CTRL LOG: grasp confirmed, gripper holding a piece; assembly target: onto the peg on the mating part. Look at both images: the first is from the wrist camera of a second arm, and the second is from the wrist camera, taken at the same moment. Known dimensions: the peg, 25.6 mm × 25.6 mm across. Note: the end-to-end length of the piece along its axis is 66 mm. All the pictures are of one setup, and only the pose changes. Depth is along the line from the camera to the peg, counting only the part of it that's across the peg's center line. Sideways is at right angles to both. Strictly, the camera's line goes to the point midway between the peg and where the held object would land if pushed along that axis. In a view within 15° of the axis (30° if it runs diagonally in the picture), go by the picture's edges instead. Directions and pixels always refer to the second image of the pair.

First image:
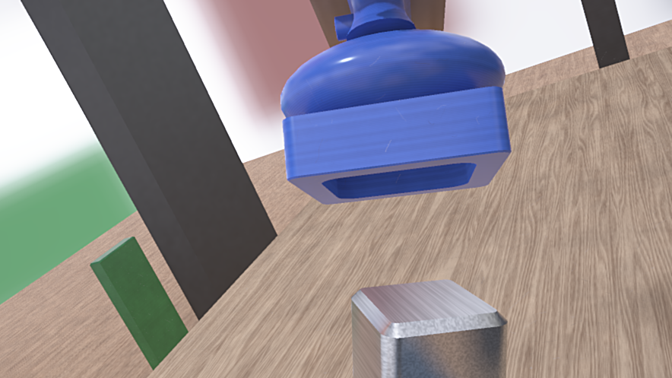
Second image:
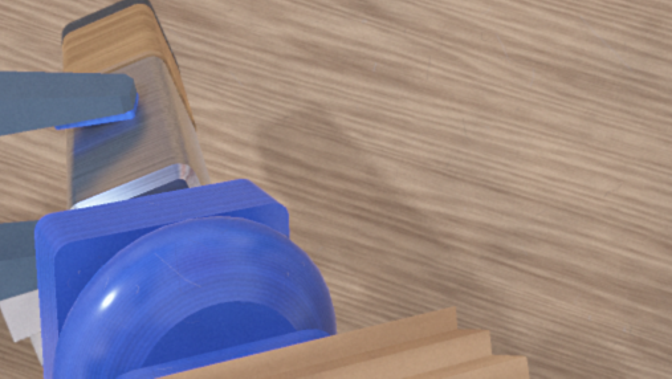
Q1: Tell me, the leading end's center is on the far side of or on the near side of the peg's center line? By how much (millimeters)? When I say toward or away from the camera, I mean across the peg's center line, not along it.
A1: Near side, 5 mm
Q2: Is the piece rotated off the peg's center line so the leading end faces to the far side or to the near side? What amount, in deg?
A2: Far side, 4 deg
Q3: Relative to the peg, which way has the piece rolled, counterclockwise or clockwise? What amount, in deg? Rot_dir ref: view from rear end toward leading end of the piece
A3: Clockwise, 22 deg
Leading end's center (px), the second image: [152, 303]
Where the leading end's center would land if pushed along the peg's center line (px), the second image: [140, 223]

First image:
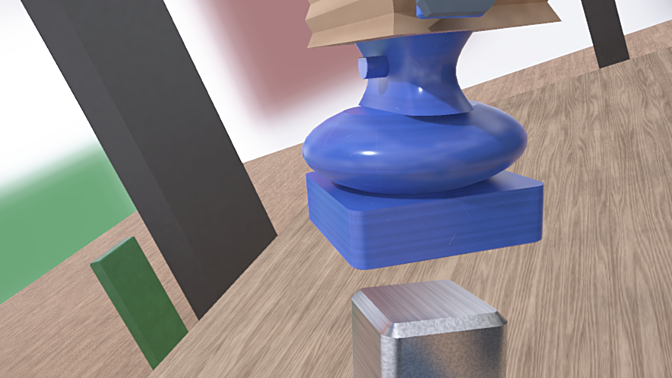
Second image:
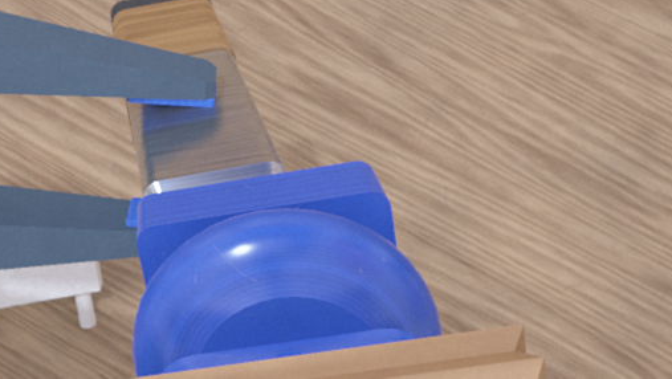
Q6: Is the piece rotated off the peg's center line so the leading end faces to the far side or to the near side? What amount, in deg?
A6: Far side, 4 deg
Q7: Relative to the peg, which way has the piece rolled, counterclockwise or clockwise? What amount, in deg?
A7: Counterclockwise, 1 deg
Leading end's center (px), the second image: [269, 280]
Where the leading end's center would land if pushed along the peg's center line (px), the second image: [253, 234]

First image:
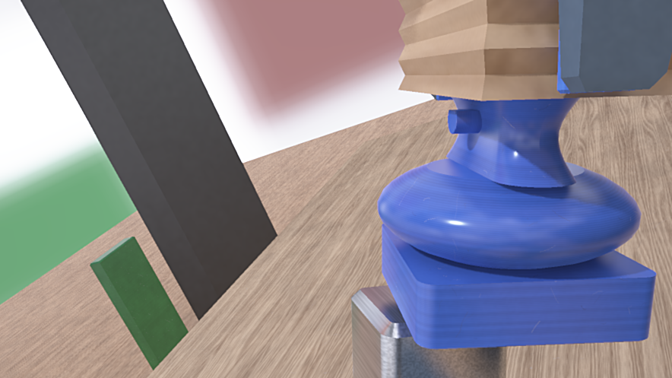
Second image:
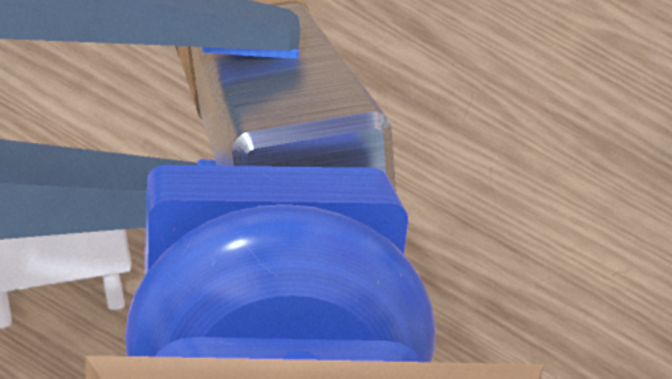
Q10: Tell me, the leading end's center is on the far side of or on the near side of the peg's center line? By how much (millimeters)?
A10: Far side, 7 mm
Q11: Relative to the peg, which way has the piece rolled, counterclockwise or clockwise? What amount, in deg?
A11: Clockwise, 10 deg
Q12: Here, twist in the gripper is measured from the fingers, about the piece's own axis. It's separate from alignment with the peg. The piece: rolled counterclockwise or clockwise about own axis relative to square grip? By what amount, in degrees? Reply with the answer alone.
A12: 0 deg
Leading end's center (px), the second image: [261, 268]
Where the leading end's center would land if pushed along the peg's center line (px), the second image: [257, 258]
